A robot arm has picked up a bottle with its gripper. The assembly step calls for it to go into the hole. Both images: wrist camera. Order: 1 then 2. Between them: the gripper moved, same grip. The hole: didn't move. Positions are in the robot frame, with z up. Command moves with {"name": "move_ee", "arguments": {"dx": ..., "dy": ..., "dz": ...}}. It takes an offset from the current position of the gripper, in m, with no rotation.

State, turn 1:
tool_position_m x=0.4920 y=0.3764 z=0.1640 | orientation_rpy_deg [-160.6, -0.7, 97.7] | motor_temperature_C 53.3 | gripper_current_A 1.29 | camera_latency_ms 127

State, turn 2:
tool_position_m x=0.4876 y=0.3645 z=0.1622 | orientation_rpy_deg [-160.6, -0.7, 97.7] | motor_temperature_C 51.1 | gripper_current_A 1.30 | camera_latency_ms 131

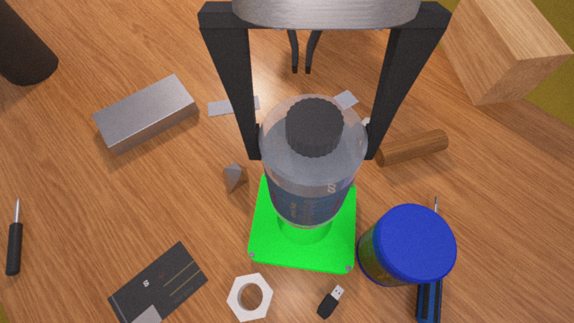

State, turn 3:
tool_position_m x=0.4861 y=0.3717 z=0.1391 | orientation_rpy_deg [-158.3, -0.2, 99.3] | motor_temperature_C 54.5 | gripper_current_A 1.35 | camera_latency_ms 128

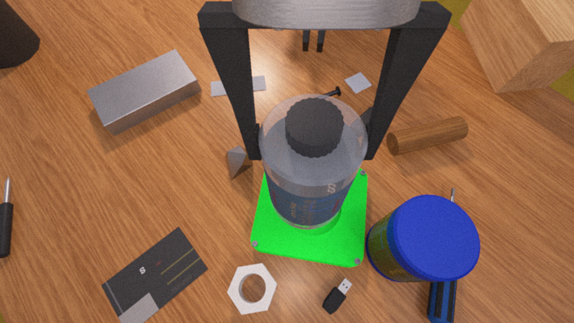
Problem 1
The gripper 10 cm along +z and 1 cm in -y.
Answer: {"name": "move_ee", "arguments": {"dx": 0.0000, "dy": -0.0100, "dz": 0.1000}}
